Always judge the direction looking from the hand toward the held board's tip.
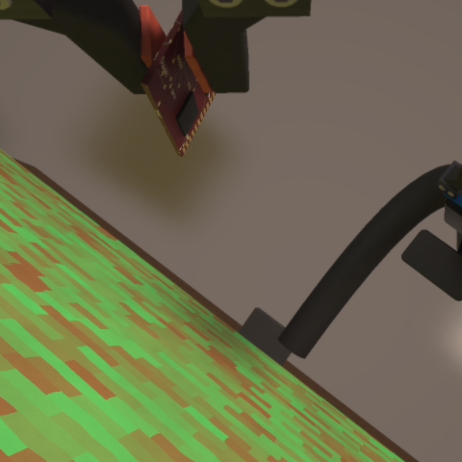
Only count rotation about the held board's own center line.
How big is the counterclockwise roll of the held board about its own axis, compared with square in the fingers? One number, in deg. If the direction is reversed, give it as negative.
-27.8
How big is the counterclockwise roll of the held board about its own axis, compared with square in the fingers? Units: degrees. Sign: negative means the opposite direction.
-27.8
